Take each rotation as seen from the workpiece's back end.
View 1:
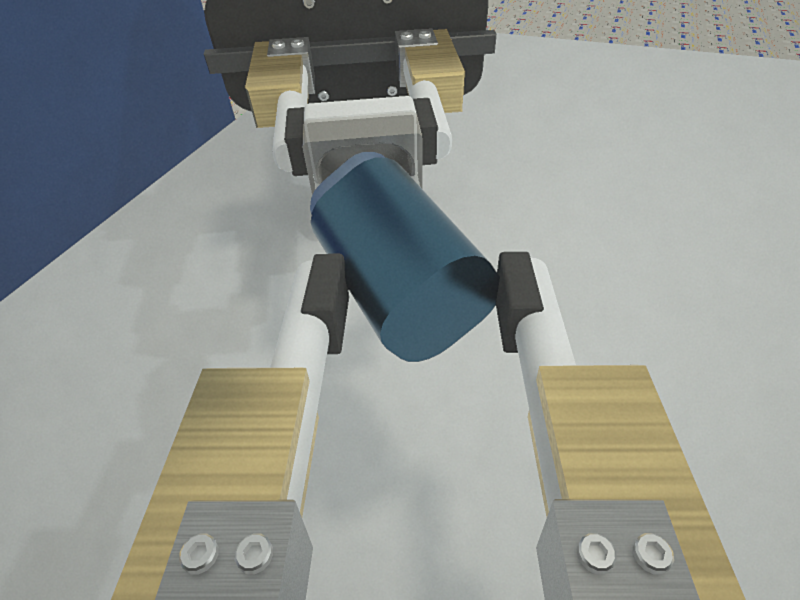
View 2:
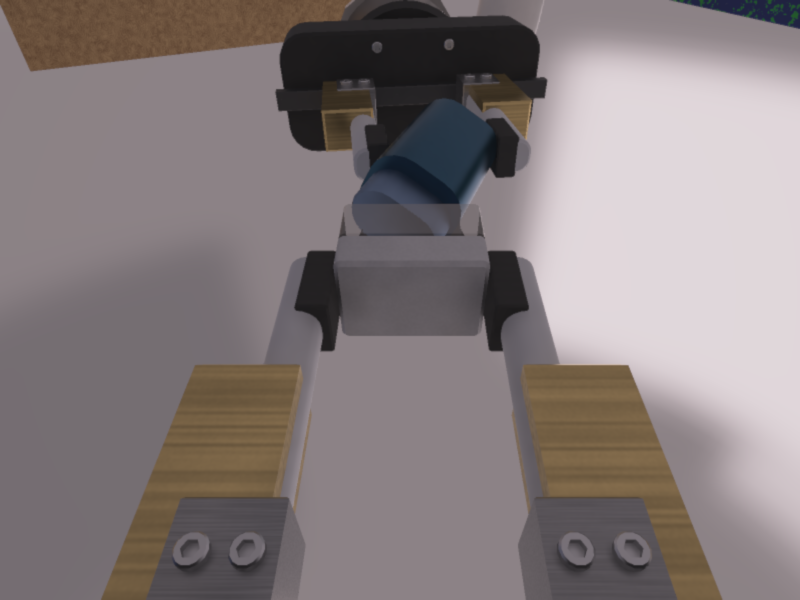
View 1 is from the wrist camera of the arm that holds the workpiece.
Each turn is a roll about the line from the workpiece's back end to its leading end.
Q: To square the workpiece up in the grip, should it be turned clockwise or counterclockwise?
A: clockwise
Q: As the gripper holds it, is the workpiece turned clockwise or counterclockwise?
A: counterclockwise
